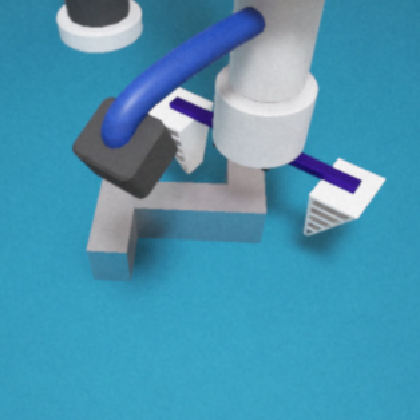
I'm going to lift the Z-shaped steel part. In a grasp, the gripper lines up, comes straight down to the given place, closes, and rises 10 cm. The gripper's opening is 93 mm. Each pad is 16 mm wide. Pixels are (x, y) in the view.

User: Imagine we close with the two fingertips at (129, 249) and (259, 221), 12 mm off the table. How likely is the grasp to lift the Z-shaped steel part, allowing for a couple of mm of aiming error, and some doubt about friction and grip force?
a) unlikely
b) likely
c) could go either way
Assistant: a
